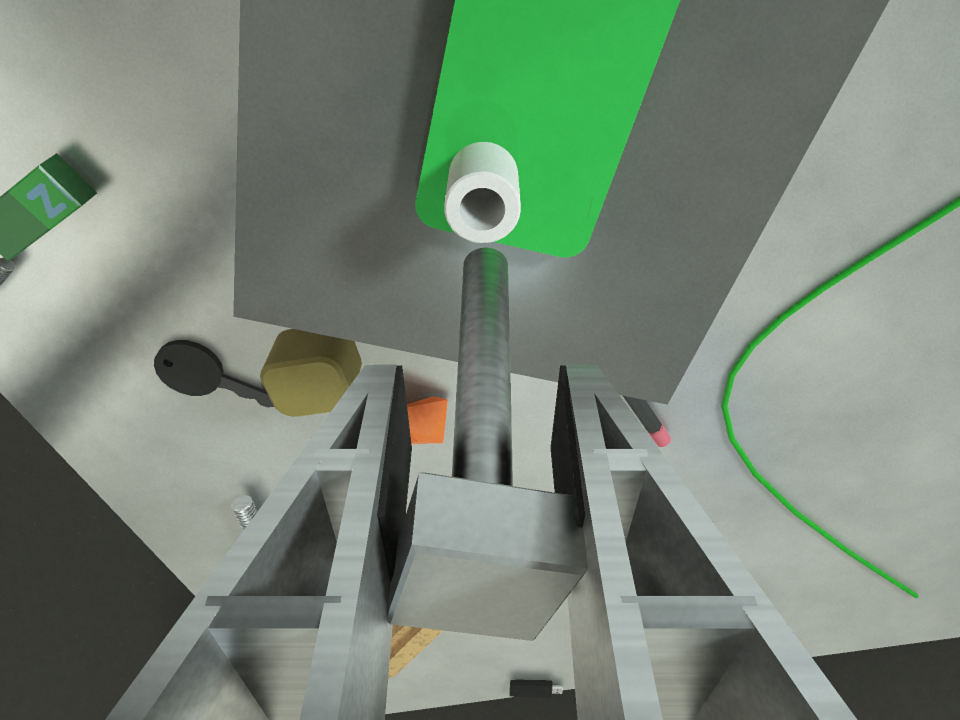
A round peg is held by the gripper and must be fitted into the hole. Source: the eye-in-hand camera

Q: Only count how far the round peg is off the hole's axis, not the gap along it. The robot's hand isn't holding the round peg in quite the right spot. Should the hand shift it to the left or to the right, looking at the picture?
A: It should shift it to the left.
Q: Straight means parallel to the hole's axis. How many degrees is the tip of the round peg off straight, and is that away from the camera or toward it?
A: 8°, toward the camera
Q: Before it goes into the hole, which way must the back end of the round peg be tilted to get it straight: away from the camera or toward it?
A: The back end must be tilted 8° toward the camera.
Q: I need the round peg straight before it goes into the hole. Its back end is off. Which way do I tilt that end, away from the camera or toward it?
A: Toward the camera.
